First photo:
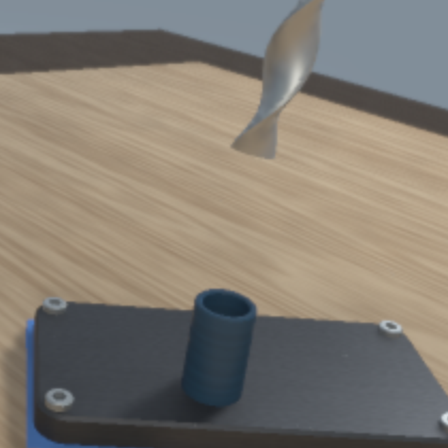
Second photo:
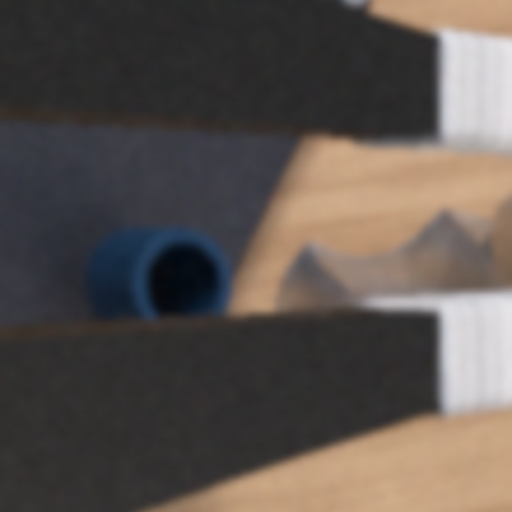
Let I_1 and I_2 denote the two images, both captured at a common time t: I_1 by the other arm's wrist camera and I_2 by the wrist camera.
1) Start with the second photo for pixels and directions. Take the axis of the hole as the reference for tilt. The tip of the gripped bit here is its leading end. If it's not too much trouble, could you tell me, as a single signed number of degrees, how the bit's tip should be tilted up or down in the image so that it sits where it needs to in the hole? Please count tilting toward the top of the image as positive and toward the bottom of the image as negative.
+8°
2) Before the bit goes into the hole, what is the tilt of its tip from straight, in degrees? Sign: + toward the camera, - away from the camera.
+6°
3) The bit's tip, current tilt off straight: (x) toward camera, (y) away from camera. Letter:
x
